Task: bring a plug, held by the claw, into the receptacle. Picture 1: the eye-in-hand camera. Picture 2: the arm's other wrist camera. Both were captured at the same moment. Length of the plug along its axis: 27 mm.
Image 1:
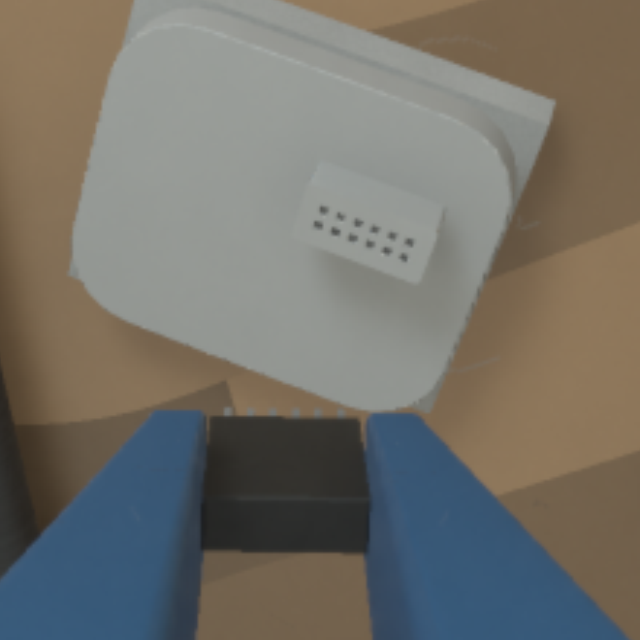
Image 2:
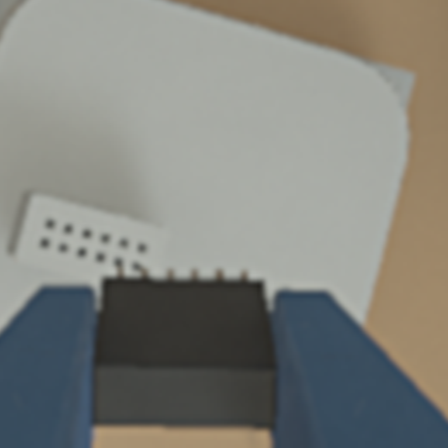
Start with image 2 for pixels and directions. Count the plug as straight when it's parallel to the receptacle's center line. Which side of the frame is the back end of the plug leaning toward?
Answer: Left

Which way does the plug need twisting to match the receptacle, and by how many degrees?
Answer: Clockwise, 16°

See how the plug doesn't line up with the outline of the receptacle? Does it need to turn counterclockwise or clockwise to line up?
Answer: clockwise

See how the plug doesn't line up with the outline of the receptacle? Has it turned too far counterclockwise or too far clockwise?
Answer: counterclockwise

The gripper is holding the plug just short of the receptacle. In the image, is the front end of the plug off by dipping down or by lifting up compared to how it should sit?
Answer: up

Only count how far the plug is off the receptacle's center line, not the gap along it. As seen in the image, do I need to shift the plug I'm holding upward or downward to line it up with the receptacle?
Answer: downward
